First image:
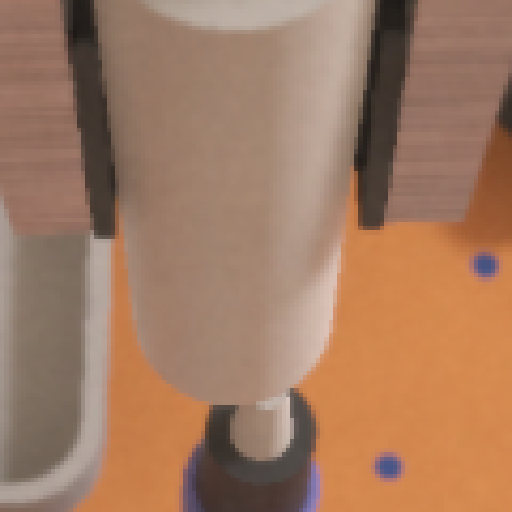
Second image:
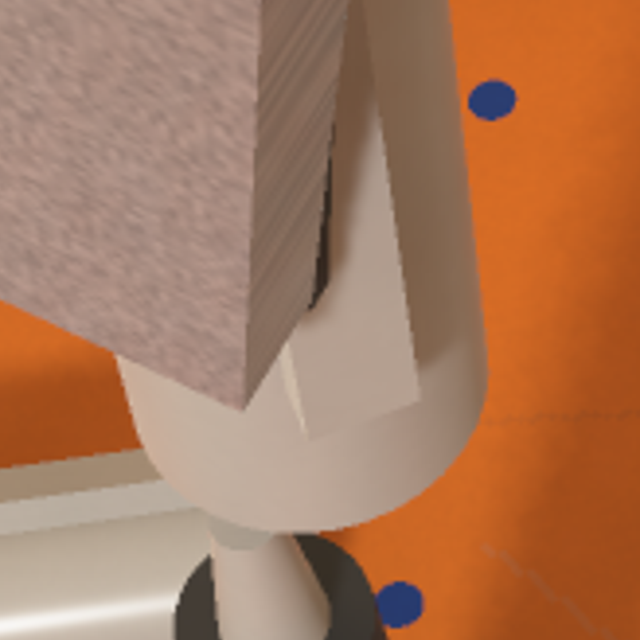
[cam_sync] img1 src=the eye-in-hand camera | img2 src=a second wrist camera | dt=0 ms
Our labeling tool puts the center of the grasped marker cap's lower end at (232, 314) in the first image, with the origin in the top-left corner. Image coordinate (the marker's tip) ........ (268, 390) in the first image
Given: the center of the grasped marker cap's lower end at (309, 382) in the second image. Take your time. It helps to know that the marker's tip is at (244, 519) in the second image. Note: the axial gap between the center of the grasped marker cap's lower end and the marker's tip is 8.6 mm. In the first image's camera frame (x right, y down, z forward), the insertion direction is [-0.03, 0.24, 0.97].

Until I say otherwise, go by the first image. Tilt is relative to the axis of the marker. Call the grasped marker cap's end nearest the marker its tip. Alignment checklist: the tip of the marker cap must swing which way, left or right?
left
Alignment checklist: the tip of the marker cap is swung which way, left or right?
right
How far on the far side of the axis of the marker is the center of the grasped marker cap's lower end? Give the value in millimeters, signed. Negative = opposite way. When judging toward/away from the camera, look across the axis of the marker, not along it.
2
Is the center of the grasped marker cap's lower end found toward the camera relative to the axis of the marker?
no
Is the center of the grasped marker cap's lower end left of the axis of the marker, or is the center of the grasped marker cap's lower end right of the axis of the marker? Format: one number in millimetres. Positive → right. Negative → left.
-4
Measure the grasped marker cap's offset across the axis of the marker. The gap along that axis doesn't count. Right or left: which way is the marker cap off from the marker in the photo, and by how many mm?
Left, 4 mm
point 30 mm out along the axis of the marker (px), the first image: (297, 223)
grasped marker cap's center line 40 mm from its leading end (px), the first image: (234, 26)
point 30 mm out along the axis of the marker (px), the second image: (122, 115)
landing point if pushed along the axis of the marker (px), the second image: (334, 484)
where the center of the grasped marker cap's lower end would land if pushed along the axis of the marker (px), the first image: (227, 356)
